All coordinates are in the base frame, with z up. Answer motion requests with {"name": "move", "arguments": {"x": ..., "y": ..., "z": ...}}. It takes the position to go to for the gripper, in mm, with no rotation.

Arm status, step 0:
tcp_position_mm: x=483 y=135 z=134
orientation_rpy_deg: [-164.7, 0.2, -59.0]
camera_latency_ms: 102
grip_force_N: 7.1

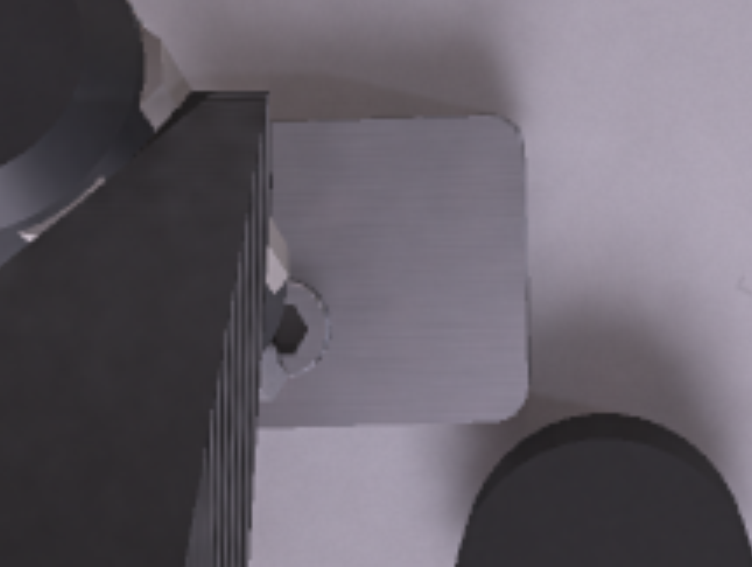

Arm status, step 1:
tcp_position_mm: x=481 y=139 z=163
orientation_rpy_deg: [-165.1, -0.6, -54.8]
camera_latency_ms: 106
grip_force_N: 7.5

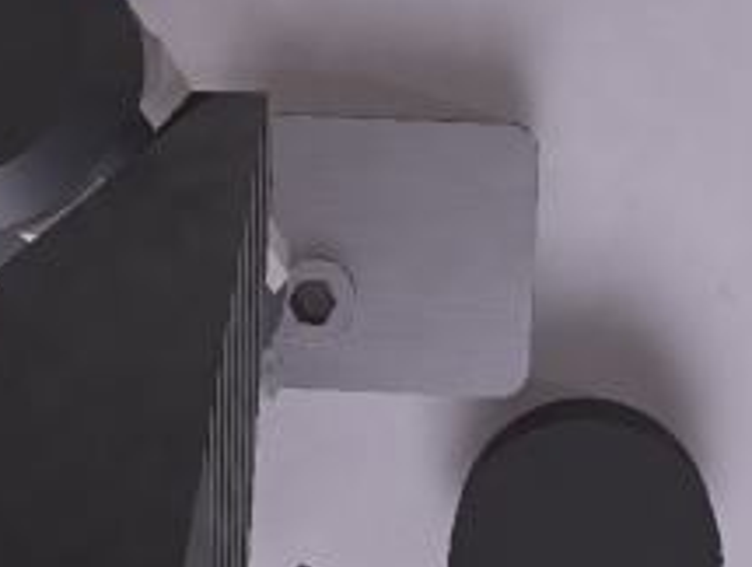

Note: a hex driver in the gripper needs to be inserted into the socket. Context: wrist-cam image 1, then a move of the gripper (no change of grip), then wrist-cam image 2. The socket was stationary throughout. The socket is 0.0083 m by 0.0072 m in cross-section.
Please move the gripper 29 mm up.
{"name": "move", "arguments": {"x": 481, "y": 139, "z": 192}}

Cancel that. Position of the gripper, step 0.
x=483 y=135 z=134
